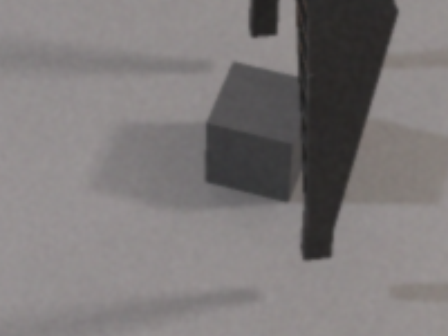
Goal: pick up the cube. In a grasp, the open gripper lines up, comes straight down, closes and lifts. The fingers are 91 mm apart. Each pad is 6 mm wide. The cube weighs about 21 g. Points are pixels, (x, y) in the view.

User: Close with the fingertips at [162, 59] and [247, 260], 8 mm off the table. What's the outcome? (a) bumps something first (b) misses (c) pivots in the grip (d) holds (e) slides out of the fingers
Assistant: e
